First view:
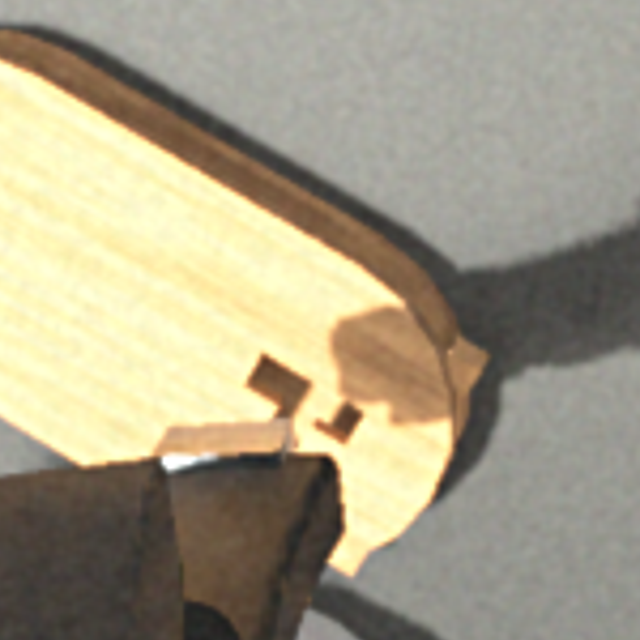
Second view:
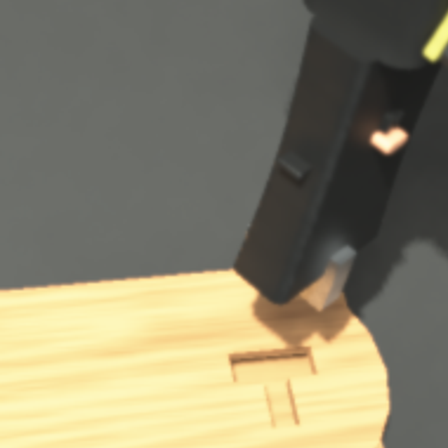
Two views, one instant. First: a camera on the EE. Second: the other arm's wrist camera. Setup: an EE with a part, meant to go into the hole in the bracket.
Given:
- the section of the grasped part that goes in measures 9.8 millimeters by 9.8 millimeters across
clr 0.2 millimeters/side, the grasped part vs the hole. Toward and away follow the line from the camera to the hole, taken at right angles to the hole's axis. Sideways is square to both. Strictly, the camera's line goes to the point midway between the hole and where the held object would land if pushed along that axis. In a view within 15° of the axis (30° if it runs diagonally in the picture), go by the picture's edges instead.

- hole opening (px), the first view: [288, 427]
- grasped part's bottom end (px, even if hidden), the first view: [238, 479]
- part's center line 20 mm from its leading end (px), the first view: [192, 577]
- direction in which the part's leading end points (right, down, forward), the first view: [0.22, -0.33, 0.92]
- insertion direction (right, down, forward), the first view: [0.37, -0.44, 0.82]
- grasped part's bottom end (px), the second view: [295, 279]
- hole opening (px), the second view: [277, 387]
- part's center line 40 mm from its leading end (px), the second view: [393, 10]
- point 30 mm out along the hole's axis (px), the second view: [331, 270]
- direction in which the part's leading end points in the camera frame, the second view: [-0.03, 0.64, 0.77]
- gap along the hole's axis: 18.9 mm
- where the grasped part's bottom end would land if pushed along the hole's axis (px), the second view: [265, 351]
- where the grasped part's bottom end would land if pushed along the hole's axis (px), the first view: [307, 380]
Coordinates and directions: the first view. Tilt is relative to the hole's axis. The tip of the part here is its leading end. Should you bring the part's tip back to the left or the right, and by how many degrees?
The right, 4°
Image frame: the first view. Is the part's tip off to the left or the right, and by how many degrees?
The left, 4°
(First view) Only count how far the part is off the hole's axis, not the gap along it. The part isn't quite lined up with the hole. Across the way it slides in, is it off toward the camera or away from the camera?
toward
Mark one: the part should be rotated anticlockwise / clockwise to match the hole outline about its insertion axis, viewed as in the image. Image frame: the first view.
clockwise
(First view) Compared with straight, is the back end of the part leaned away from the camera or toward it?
Toward the camera
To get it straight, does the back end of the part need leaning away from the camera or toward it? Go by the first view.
Away from the camera
